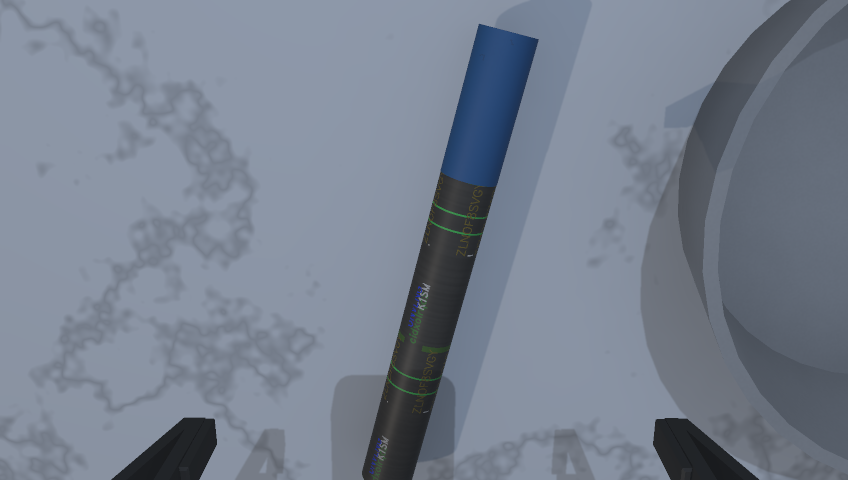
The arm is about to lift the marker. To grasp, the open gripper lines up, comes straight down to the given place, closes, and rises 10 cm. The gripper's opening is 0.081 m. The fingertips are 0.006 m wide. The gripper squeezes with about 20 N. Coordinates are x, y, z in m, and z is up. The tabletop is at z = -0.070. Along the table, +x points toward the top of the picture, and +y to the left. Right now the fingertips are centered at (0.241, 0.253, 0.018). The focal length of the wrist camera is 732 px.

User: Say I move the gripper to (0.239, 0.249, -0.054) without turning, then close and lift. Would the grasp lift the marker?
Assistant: No.
